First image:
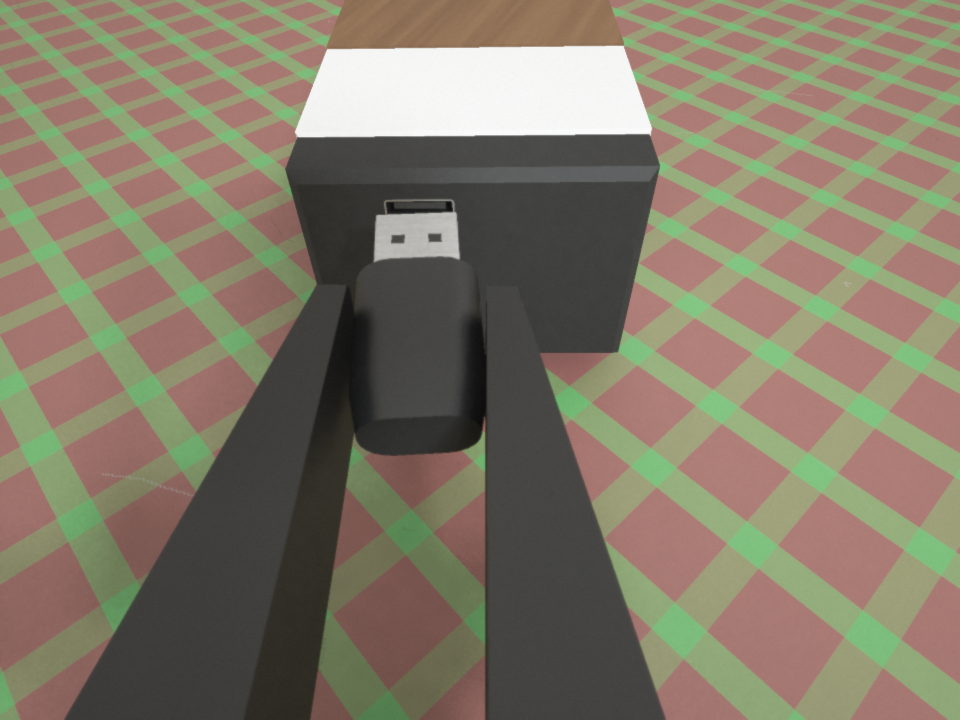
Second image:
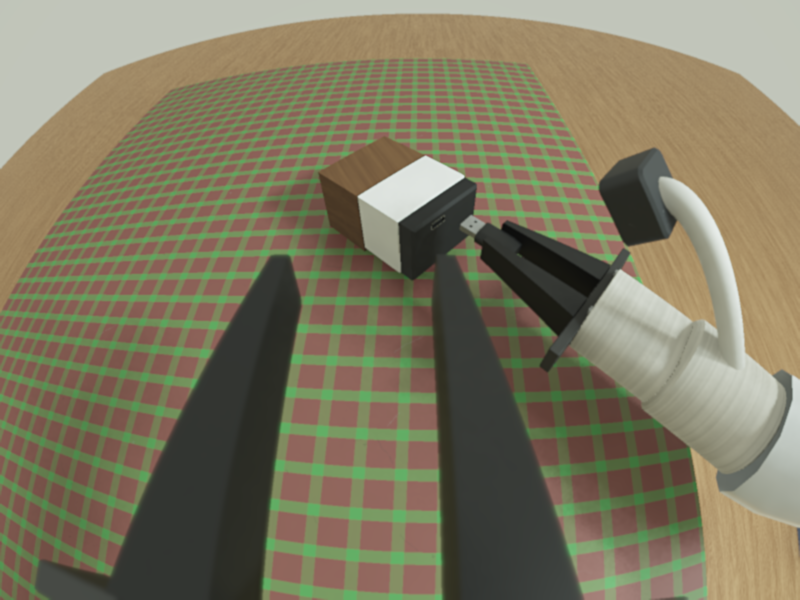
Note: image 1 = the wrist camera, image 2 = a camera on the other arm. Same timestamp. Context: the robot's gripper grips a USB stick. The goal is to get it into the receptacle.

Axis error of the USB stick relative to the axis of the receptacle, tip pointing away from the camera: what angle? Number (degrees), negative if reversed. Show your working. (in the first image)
Tip at (417, 224)
30 mm back along its center line: (418, 386)
If it were straight, that would be at (399, 376)
The difference has a component of 8.8 px further from the camera
At about 5.2 px/mm, that's 8.8 / 5.2 = 1.7 mm
Its rear end leans asin(1.7 / 30) = 3° that way, so its tip points nearer to the camera
=> -3
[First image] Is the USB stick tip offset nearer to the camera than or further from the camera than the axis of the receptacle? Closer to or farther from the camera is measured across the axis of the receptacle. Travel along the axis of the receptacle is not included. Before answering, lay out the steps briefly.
The first image: tip at (417, 224), receptacle at (419, 212)
The second image: tip at (465, 222), receptacle at (438, 222)
Let g be the gap along the axis, d the offset away from the first image's camera, and s the offset to the right in the first image
s ≈ -0.2 mm
In the first image it looks 1.9 mm out along the axis: 0.58 g + 0.81 d = 1.9
In the second image it looks 13.9 mm out along the axis: 0.88 g + 0.3 d + 0.36 s = 13.9
Solving: g = 19.9 mm, d = -11.9 mm
=> nearer
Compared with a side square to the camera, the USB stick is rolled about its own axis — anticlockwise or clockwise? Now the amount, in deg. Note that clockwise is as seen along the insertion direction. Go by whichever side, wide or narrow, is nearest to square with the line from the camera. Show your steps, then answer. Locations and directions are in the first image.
Across its tip, its midline runs from (377, 225) to (456, 222)
Square to the camera, that would run from (377, 223) to (456, 224)
So it's rolled about 4° anticlockwise
=> 4° anticlockwise
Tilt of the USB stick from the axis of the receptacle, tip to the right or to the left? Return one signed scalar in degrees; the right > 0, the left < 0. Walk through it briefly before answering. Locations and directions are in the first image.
Tip at (417, 224)
30 mm back along its center line: (418, 386)
If it were straight, that would be at (399, 376)
The difference has a component of 20.4 px to the right
At about 8.28 px/mm, that's 20.4 / 8.28 = 2.5 mm
Its rear end leans asin(2.5 / 30) = 5° that way, so its tip points to the left
=> -5
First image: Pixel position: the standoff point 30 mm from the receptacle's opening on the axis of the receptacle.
(406, 327)
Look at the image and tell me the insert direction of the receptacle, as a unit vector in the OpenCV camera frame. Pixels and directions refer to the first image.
[0.00, -0.75, 0.66]
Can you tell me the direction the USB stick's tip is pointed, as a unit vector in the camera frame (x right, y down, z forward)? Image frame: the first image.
[-0.07, -0.79, 0.61]
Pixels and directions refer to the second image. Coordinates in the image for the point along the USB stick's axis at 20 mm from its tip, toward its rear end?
(492, 238)
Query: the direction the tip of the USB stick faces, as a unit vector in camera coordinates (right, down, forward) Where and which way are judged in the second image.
[-0.76, -0.55, 0.35]
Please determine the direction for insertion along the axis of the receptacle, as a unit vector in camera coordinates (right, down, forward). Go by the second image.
[-0.71, -0.56, 0.44]
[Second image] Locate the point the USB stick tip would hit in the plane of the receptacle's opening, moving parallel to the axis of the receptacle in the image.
(440, 207)
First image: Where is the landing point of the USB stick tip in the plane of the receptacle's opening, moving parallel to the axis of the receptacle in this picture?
(425, 154)
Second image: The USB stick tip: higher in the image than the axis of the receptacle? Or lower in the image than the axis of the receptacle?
higher
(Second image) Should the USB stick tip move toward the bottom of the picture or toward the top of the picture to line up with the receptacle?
down
